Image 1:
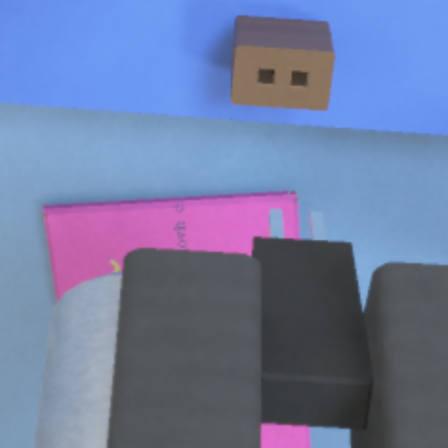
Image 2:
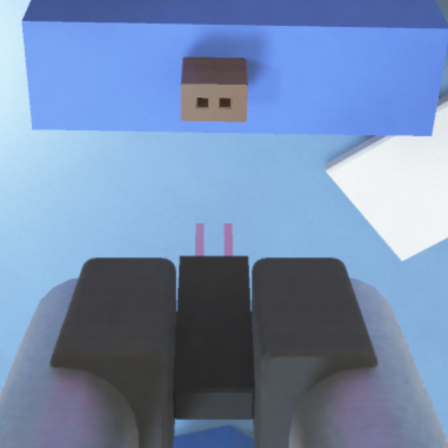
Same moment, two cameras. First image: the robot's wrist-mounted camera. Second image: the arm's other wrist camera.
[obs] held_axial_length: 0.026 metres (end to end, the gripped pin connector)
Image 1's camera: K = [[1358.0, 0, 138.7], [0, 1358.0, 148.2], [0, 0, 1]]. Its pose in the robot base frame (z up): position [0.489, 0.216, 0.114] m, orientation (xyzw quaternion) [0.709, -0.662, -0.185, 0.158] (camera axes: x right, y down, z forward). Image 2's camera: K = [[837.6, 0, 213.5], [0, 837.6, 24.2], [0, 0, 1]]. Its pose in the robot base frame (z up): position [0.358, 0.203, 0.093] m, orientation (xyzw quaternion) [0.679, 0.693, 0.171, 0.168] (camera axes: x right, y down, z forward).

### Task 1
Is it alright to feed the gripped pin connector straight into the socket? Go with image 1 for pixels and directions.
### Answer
Yes. It's lined up and straight, so slide it straight in.
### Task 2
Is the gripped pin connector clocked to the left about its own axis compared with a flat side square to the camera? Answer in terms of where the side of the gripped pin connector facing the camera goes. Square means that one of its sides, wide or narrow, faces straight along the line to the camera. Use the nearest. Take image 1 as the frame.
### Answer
no
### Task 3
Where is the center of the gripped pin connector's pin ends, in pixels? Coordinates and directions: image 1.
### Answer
(295,215)
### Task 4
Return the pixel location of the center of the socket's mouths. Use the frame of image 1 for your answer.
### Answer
(282,78)
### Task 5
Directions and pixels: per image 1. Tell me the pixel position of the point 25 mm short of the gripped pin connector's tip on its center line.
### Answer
(312,396)
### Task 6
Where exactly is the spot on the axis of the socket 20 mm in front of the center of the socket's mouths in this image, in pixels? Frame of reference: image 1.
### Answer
(291,170)
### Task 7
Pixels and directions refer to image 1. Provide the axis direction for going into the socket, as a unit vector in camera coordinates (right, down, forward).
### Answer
[0.05, -0.47, 0.88]
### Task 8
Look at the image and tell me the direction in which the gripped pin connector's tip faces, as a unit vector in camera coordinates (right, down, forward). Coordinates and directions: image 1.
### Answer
[0.05, -0.47, 0.88]
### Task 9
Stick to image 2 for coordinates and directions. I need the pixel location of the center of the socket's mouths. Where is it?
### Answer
(214,103)
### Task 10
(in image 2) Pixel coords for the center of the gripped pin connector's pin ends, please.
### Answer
(214,226)
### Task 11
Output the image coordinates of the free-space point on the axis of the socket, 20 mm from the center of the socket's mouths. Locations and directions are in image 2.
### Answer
(214,185)
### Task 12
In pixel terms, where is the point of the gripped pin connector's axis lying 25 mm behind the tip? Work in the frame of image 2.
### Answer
(214,398)
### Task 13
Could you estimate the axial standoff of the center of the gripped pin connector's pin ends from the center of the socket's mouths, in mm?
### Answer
28 mm
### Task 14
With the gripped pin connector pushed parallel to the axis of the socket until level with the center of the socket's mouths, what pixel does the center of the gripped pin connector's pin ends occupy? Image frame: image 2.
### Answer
(214,103)
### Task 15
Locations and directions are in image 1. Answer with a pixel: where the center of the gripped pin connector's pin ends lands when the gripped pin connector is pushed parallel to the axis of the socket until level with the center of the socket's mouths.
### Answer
(282,78)
